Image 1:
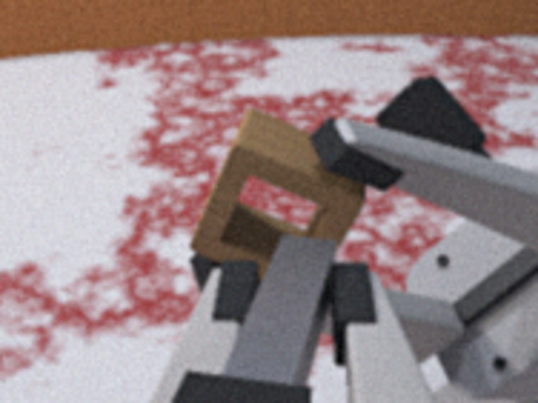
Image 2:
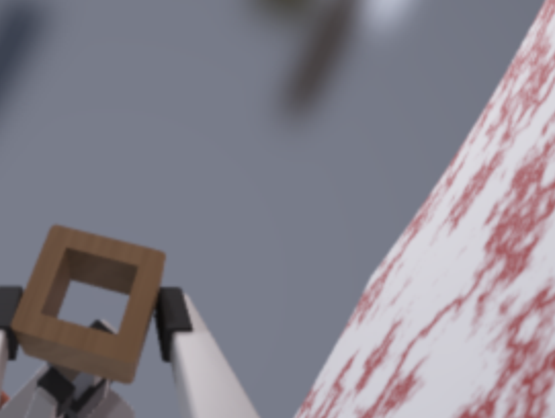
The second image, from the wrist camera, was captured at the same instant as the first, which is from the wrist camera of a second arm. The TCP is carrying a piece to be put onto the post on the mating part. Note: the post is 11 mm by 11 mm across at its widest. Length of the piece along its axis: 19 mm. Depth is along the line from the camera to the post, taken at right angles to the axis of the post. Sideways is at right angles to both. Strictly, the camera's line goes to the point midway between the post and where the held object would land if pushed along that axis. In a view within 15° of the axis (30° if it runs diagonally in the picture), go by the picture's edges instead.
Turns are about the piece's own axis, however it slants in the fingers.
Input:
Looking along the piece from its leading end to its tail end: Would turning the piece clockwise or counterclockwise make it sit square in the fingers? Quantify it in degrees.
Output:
clockwise, 17°
